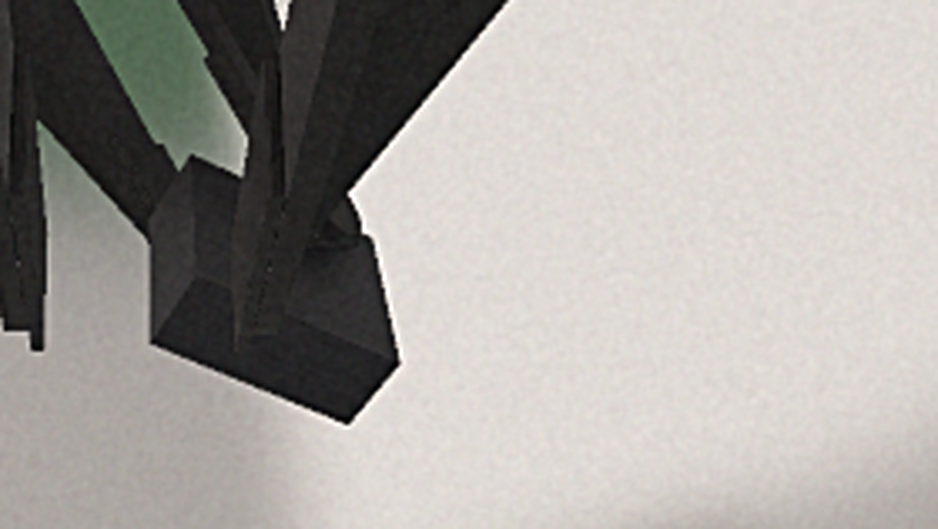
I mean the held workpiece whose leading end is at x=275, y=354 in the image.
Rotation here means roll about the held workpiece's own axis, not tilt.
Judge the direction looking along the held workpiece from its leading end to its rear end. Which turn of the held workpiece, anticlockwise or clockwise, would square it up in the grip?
Clockwise
